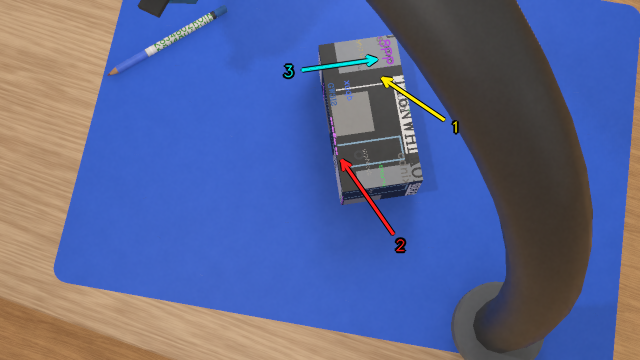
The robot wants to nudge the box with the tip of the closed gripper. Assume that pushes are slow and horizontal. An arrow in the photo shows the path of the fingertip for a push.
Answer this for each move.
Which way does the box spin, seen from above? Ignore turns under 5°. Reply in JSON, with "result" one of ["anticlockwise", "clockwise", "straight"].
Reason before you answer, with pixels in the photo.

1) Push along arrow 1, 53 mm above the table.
Center of mass: [367, 120]
Path: [443, 119] to [382, 78]
Looking along the push, its line passes 39 mm right of the center of mass.
Pushing on the right turns it counterclockwise.
Answer: {"result": "anticlockwise"}
